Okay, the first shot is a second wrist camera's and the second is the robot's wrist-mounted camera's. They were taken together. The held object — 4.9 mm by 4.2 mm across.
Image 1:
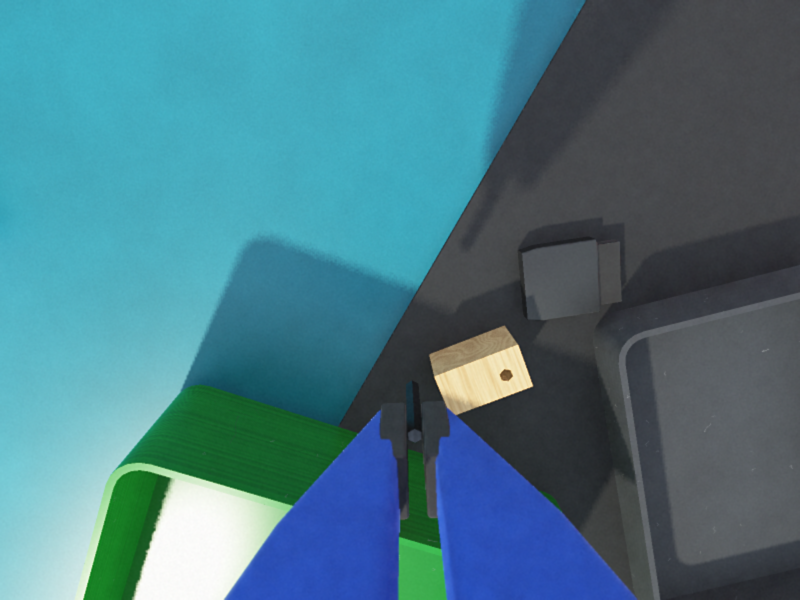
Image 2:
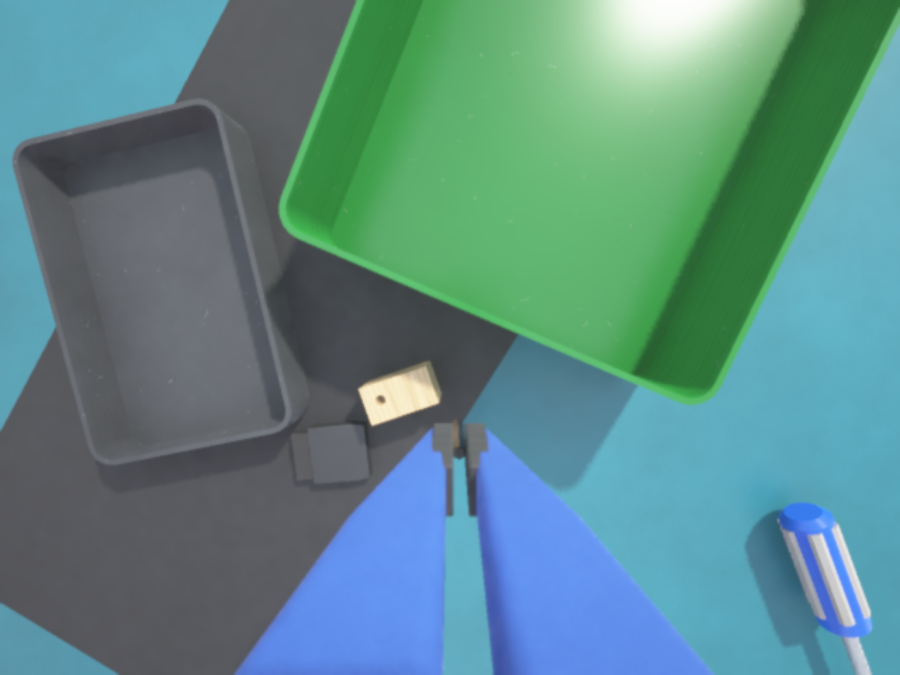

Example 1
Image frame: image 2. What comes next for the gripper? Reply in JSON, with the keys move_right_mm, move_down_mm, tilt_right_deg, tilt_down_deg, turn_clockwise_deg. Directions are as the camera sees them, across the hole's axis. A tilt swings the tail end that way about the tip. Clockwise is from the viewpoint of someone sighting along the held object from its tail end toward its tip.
{"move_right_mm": -36.0, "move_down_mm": -5.8, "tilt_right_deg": -2, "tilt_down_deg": -2, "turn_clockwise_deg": -19}
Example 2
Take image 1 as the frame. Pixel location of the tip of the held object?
(412, 386)
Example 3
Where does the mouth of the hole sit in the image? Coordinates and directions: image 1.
(506, 375)
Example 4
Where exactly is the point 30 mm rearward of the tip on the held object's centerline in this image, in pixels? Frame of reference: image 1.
(414, 430)
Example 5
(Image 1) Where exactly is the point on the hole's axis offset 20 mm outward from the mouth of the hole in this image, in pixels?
(519, 399)
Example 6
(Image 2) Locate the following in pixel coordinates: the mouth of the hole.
(380, 400)
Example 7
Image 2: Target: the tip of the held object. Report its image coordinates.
(457, 423)
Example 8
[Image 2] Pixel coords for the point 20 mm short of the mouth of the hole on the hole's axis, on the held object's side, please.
(370, 410)
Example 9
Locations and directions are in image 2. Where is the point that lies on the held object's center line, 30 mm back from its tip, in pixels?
(459, 449)
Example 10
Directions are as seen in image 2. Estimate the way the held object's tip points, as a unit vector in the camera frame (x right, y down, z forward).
[0.00, -0.10, 0.99]
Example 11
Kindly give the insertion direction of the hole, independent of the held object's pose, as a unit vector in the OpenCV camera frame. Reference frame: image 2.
[0.03, -0.07, 1.00]
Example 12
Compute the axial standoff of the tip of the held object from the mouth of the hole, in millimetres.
17 mm
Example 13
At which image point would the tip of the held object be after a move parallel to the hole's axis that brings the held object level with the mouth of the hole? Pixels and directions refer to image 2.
(458, 413)
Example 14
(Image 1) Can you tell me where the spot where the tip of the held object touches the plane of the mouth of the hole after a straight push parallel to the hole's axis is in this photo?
(409, 366)
